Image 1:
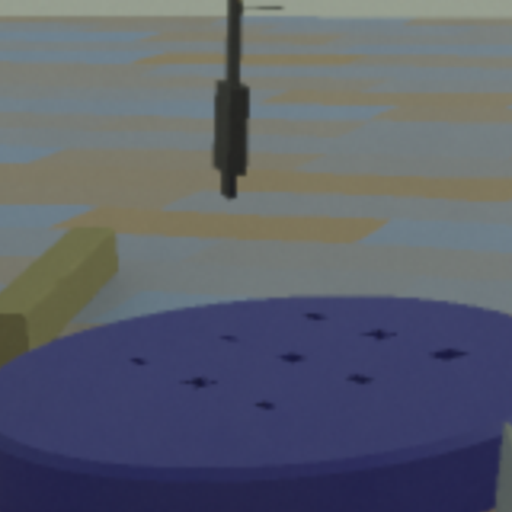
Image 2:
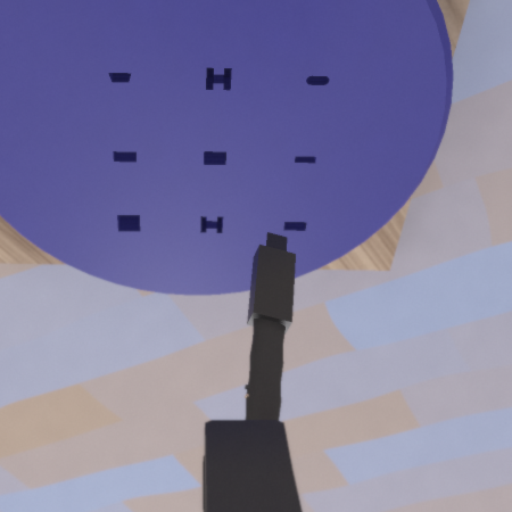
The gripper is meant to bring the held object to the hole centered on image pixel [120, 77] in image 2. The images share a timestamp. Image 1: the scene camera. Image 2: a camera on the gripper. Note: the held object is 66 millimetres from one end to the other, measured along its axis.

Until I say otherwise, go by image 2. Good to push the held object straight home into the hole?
No. Tilt the held object's rear end 7° right and 2° toward the camera, pivoting on its tip. Roll it 13° counterclockwise, as seen from its rear end. Shift the held object 30.7 mm left and 16.4 mm toward the camera. Then push it straight in.
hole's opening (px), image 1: [265, 405]
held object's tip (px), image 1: [228, 196]
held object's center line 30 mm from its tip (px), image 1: [234, 31]
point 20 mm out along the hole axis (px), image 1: [257, 289]
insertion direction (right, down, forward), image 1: [0.05, 0.97, 0.22]
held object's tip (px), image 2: [275, 237]
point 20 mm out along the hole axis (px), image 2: [111, 137]
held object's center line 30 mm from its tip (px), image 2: [266, 368]
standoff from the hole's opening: 28.7 mm
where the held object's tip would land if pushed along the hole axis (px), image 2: [267, 145]
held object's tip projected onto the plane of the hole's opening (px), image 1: [239, 351]
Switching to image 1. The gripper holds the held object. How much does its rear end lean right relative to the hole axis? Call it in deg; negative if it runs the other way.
6
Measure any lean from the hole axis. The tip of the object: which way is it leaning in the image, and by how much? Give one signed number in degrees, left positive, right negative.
6°
